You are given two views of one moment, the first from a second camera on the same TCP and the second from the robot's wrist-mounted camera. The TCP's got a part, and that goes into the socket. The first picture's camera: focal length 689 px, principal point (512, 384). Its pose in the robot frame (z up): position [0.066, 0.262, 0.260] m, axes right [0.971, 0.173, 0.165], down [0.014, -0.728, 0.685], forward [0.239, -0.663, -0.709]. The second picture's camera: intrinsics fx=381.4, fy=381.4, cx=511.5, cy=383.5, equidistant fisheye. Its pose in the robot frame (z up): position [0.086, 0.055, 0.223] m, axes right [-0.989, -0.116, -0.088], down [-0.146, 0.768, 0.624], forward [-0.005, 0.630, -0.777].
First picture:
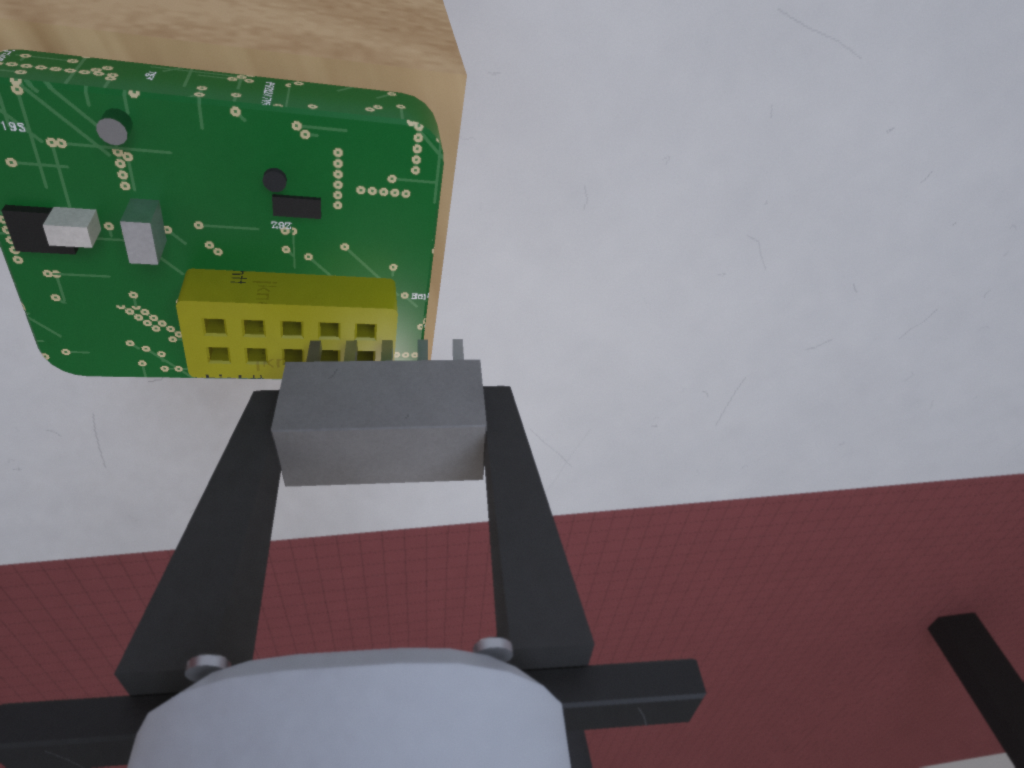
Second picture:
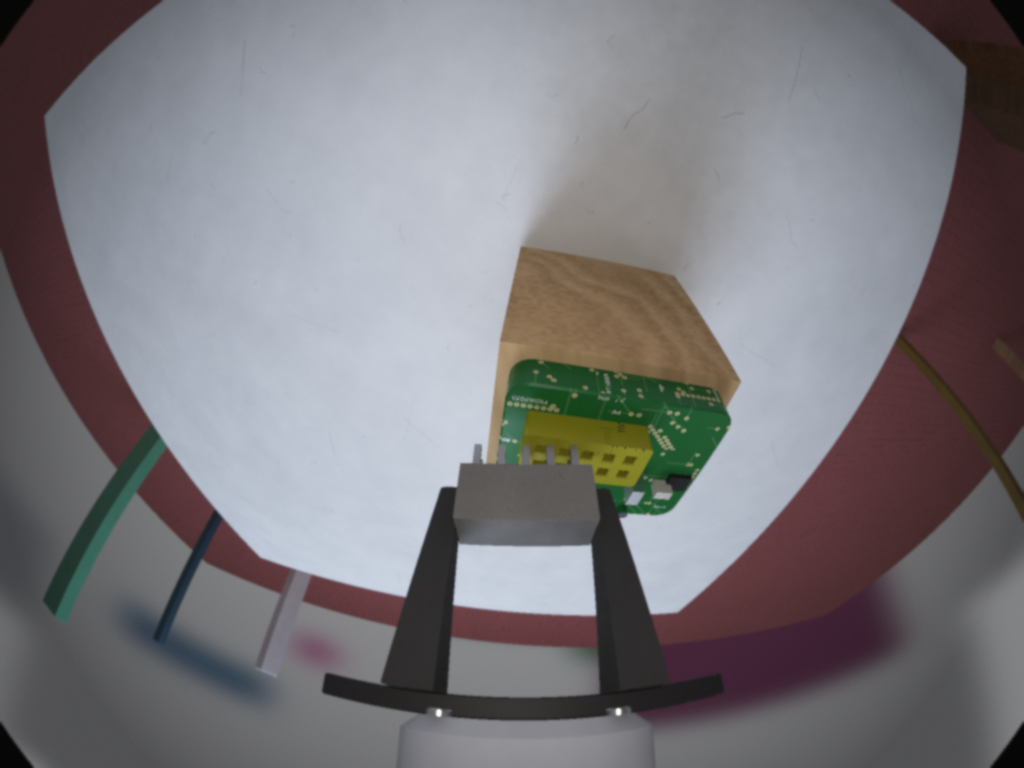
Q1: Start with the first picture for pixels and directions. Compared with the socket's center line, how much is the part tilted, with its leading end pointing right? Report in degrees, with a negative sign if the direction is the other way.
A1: 4.1
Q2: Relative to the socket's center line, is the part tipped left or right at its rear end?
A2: Left
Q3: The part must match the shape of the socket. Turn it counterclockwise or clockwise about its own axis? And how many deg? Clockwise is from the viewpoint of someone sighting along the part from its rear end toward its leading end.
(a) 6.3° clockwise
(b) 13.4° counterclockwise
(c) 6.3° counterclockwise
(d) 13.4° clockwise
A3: a
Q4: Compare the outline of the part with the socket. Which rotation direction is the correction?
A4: Clockwise
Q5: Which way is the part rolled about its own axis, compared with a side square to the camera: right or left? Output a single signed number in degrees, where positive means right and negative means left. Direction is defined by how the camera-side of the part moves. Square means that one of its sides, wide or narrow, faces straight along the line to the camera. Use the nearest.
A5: -5.5
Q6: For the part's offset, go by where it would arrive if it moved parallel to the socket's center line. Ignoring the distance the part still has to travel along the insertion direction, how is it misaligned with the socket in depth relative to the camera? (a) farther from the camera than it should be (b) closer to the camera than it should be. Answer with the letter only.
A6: a
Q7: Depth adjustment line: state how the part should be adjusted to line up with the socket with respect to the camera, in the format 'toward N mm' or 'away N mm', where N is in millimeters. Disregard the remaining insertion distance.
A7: toward 2 mm
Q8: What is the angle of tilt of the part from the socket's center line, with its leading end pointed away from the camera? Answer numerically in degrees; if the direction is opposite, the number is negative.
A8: 0.1
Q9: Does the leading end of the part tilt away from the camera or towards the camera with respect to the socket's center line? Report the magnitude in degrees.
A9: Away, 0.1°
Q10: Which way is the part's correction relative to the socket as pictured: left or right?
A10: Left
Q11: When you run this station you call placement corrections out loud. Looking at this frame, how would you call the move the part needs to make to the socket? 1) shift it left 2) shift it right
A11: 1
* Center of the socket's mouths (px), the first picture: (292, 343)
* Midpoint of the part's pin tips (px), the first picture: (388, 357)
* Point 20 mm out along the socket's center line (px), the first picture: (286, 406)
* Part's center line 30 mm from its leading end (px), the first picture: (383, 454)
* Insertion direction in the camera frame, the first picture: [-0.16, -0.69, 0.71]
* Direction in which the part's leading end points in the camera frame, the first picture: [-0.10, -0.68, 0.73]
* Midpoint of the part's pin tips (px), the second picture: (525, 454)
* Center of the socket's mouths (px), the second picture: (584, 463)
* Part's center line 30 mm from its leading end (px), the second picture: (525, 531)
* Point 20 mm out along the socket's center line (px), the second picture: (586, 510)
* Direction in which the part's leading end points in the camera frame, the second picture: [0.02, -0.63, 0.77]
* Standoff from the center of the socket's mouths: 0.1 cm
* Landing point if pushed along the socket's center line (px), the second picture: (525, 451)
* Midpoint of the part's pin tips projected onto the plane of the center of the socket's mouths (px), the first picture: (388, 353)
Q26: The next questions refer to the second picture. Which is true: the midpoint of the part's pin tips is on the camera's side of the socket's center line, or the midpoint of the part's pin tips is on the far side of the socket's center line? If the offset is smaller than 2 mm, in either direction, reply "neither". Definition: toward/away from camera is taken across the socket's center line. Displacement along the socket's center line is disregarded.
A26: Camera's side
